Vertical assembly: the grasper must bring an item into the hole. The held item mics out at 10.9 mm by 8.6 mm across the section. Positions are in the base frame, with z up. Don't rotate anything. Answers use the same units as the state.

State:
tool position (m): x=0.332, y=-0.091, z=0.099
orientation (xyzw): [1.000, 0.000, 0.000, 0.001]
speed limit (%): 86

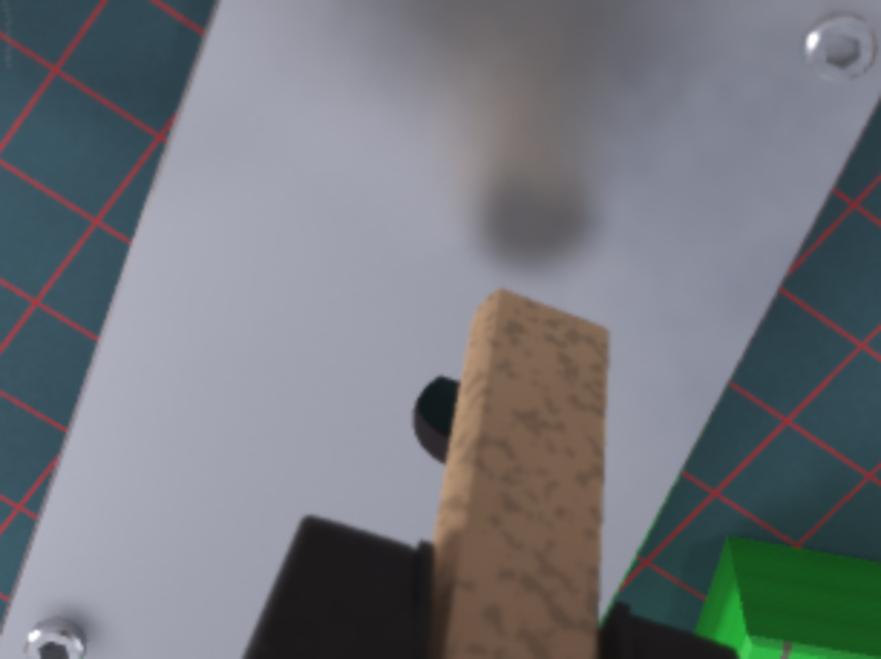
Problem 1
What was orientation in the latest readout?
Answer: [1.000, 0.000, 0.000, 0.001]
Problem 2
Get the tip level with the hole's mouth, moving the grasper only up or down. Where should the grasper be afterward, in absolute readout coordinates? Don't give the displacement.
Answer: x=0.332, y=-0.091, z=0.090
